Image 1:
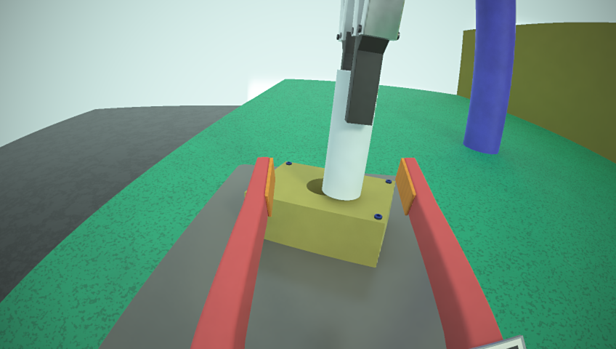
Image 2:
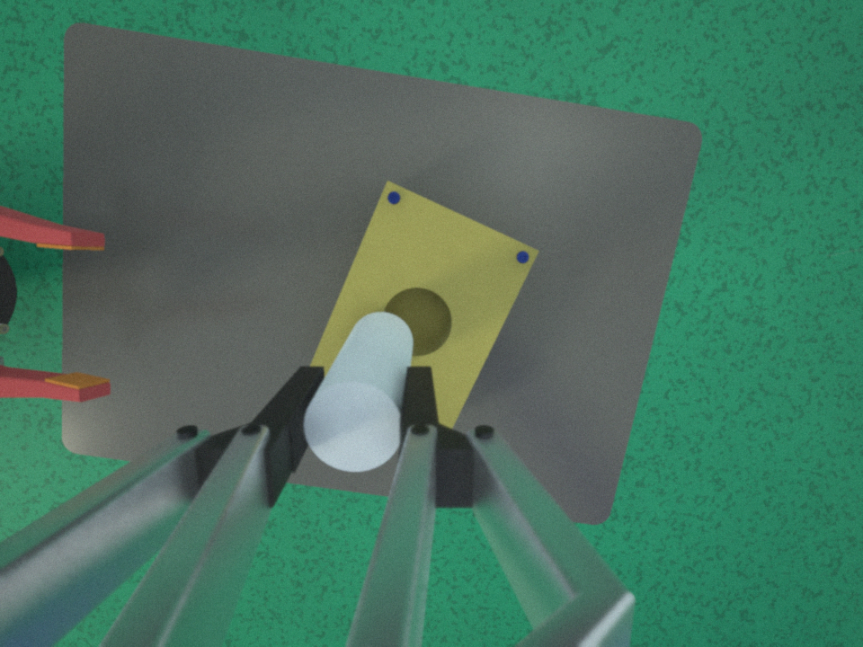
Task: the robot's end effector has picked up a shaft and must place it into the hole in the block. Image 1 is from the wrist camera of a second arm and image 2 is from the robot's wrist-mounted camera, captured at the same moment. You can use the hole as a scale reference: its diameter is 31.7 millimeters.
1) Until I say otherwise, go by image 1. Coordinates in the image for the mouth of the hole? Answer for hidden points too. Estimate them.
[326, 186]
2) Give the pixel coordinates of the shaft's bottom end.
[341, 191]
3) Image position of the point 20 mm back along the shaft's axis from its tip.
[345, 165]
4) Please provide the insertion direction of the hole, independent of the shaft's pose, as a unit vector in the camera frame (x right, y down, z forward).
[-0.05, 0.92, 0.39]
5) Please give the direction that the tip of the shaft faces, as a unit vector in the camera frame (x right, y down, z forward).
[-0.10, 0.92, 0.38]
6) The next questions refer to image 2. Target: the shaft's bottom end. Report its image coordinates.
[381, 342]
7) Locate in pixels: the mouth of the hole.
[416, 322]
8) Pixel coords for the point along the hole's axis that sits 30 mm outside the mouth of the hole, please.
[414, 337]
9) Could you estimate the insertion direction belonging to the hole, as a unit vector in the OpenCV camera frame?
[0.00, -0.20, 0.98]
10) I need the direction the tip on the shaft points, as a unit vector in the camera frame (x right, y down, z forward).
[0.00, -0.25, 0.97]
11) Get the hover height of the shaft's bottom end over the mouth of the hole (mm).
3.9
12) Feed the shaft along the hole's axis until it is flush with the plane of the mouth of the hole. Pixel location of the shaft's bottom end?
[382, 340]
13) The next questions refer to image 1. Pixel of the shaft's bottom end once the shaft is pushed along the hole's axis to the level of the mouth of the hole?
[340, 195]
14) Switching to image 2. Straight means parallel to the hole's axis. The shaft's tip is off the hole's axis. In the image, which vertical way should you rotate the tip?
Down
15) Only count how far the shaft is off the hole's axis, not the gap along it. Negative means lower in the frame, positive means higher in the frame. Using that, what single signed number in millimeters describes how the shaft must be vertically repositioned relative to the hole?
+8.4 mm
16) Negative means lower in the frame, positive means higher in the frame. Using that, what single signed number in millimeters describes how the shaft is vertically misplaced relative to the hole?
-8.4 mm
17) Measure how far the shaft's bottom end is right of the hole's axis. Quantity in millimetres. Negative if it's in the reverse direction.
-15.8
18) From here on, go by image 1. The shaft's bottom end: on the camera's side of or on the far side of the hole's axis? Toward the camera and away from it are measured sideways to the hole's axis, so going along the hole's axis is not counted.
Camera's side
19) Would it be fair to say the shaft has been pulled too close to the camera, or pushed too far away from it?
pulled
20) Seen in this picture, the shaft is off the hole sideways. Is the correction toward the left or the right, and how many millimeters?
Toward the left, 11.1 mm
